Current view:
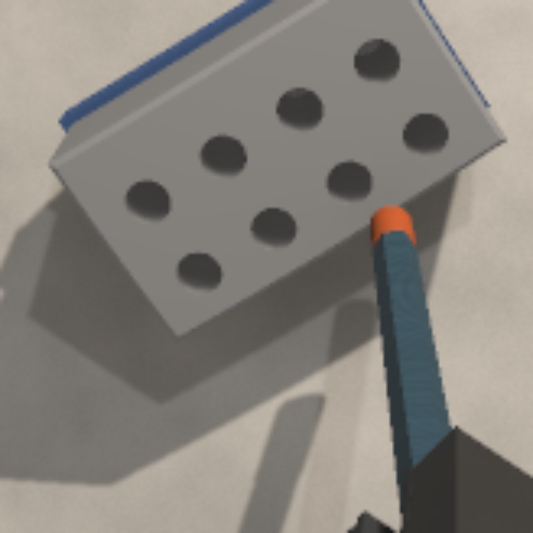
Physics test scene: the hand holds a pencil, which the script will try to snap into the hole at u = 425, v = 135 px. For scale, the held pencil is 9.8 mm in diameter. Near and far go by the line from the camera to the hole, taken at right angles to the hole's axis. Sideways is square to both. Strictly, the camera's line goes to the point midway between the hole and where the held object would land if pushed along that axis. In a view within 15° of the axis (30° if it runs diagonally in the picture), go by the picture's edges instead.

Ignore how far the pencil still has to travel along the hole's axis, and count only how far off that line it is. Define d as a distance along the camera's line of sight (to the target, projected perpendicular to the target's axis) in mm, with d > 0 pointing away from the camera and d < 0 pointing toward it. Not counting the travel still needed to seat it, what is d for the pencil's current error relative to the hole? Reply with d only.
15
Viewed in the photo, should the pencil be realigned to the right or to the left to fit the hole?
Right
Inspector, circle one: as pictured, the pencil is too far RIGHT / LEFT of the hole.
Left
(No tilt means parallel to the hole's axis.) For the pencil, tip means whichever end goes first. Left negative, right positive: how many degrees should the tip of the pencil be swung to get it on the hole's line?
-5°
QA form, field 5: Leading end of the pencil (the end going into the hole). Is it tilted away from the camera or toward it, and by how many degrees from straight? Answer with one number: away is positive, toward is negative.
-3°
